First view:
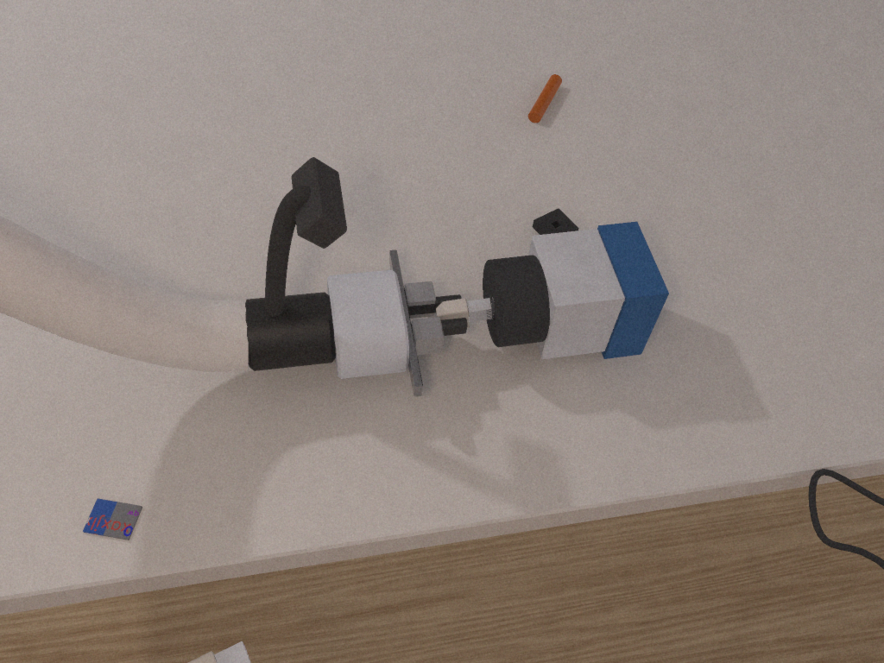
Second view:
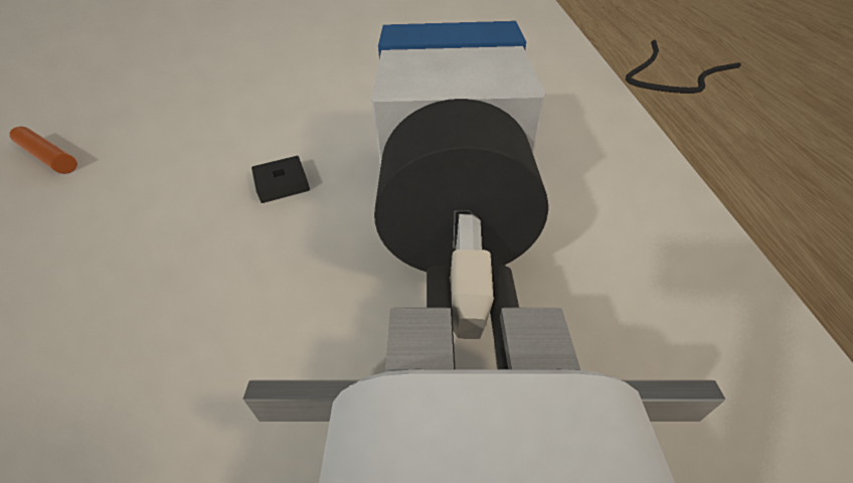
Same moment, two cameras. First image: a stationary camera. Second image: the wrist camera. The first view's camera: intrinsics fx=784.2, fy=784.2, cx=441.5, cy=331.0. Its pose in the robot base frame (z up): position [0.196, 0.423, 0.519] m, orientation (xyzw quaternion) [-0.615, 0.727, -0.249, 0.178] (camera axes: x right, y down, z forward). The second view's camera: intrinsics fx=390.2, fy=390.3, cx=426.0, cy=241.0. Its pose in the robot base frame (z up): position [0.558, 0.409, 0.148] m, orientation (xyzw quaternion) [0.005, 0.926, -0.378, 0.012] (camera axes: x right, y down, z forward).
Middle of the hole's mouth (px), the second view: [465, 230]
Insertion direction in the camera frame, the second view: [0.00, -0.71, 0.70]
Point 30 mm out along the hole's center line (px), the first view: [454, 313]
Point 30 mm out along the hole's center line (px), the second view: [471, 290]
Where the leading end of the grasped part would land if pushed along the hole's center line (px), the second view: [467, 228]
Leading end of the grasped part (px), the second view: [468, 230]
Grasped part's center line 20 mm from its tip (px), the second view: [469, 273]
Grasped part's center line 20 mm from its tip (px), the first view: [465, 313]

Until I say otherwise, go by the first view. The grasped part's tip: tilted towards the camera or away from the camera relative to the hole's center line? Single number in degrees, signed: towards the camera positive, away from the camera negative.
+8

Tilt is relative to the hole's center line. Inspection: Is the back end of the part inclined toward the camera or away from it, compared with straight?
The back end is inclined 8° away from the camera.

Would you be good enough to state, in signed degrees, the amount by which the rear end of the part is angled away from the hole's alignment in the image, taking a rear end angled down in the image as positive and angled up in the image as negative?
+2°

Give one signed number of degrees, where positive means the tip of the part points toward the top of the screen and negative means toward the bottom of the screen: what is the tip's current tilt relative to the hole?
2
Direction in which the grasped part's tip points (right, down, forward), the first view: [0.99, -0.15, 0.01]
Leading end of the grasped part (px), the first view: [490, 309]
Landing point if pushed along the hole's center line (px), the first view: [492, 309]

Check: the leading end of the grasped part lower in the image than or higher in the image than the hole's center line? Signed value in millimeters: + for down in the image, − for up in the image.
+0.2
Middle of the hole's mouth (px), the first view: [492, 309]

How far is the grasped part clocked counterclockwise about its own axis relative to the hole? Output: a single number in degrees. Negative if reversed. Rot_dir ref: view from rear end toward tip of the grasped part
-2
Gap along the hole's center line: 1.6 mm

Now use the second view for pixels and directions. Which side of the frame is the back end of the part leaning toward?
Left
